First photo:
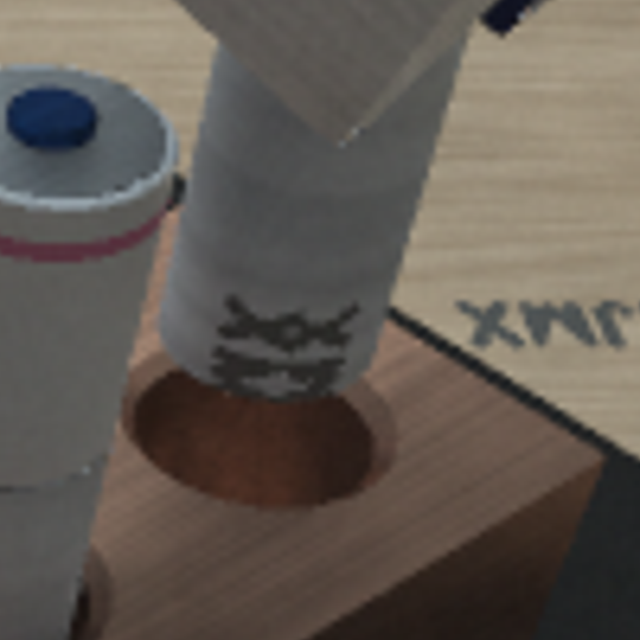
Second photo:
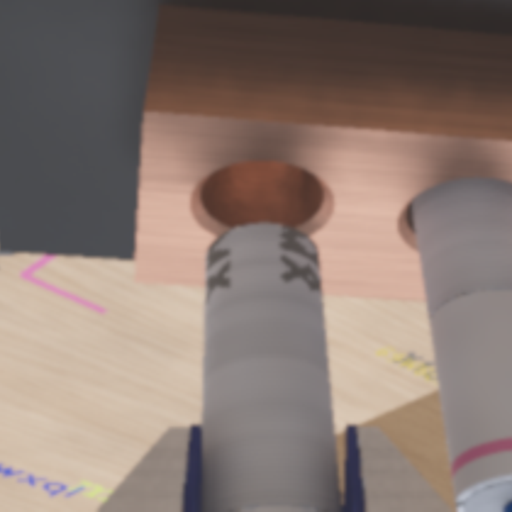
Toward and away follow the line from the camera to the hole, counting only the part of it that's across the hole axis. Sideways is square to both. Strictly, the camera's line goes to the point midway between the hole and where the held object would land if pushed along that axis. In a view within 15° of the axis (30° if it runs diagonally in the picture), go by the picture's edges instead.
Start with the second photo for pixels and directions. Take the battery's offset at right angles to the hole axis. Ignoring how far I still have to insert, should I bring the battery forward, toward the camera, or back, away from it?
I should bring it forward.
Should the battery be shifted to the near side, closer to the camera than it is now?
Yes
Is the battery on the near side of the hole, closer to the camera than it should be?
No
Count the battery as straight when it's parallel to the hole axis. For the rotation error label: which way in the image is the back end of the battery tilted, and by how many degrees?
Right, 2°
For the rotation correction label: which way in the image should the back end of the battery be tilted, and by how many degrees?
Left, 2°
